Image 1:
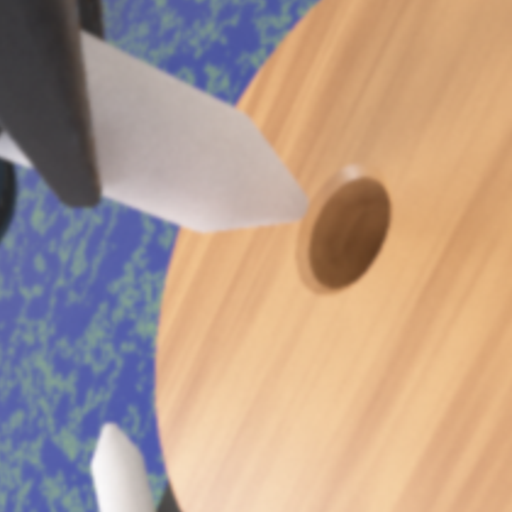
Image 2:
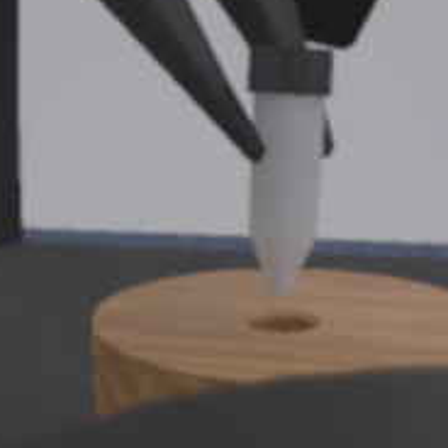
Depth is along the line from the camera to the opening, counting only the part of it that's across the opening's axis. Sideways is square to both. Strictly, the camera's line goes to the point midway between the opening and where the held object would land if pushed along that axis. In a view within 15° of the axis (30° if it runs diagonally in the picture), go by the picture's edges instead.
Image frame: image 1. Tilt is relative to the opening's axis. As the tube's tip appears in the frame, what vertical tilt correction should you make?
Tip tilted down
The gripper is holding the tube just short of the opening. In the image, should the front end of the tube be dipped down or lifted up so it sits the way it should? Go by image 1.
down
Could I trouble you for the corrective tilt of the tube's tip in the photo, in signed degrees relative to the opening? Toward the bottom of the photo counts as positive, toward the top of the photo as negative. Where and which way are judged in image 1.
+2°
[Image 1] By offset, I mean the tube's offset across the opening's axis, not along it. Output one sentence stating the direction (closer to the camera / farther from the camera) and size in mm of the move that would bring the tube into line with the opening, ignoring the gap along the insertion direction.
Move it 2 mm closer to the camera.
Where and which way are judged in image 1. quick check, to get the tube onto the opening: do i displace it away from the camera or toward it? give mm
toward the camera, 2 mm
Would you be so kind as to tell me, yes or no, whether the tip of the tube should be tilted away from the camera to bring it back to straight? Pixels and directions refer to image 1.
No
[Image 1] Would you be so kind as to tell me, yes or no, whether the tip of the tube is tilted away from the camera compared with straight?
Yes
